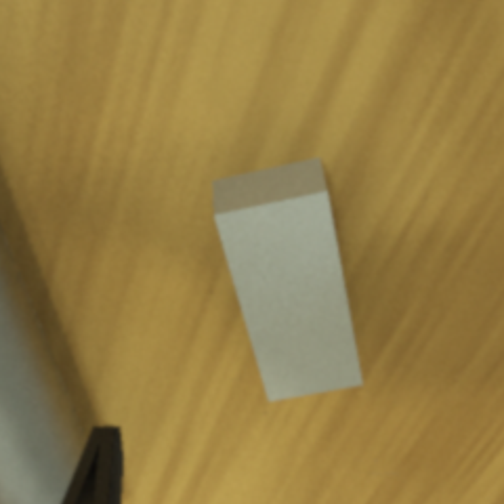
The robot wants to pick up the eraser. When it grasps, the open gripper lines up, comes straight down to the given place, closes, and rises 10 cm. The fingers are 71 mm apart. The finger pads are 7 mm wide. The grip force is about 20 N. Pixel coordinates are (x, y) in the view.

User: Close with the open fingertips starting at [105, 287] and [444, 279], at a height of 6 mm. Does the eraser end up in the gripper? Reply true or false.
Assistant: true
